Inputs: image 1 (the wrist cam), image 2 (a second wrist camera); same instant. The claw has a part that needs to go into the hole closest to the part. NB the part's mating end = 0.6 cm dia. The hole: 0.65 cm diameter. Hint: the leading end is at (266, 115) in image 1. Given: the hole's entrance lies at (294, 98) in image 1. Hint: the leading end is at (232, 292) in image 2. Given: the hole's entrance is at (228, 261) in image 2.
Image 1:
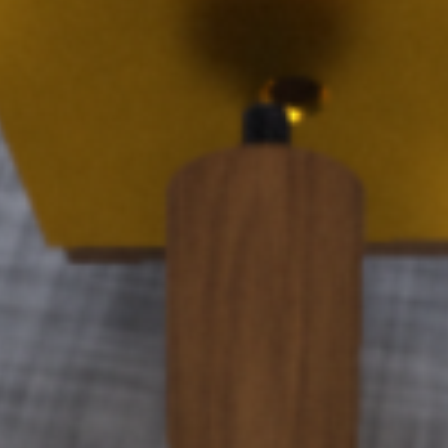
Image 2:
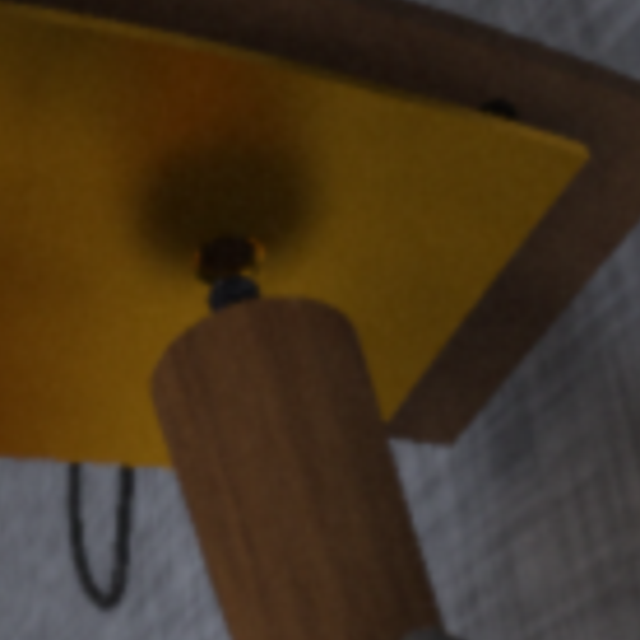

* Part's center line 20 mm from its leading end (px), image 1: (264, 267)
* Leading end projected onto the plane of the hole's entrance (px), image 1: (266, 108)
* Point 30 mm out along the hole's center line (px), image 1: (294, 325)
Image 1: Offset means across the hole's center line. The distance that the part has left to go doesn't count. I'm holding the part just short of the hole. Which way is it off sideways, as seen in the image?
Left.
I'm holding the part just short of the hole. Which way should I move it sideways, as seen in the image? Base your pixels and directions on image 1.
Right.
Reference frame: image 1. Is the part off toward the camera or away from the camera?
away from the camera
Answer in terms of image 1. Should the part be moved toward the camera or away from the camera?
toward the camera
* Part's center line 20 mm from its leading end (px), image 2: (275, 435)
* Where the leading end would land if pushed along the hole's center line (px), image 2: (231, 286)
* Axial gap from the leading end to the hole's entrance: 0.0011 m
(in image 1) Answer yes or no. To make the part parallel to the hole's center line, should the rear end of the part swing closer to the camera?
Yes
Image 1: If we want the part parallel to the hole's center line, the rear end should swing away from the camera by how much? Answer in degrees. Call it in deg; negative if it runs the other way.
-4
